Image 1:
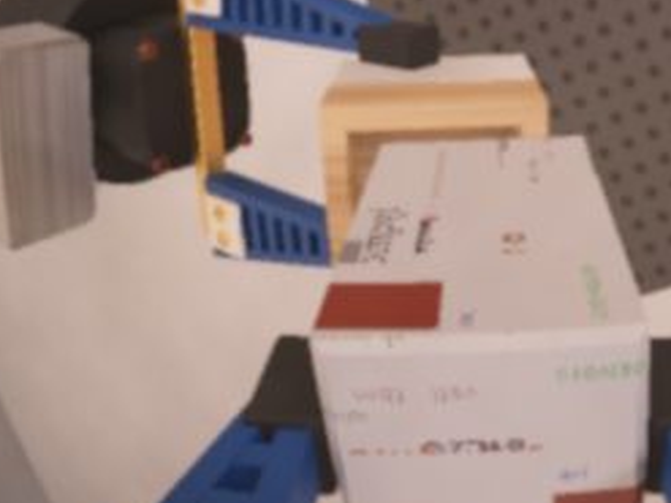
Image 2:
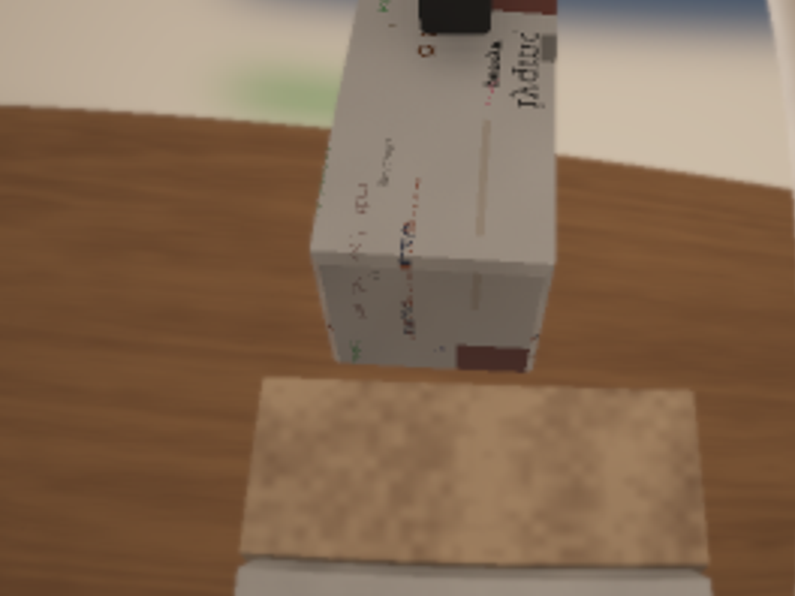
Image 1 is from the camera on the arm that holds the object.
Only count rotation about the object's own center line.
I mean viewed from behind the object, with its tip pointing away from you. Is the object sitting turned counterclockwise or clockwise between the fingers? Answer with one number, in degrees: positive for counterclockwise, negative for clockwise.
3
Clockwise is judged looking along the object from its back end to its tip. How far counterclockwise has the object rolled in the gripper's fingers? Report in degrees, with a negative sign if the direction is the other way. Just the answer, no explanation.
3
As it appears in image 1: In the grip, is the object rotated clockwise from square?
no
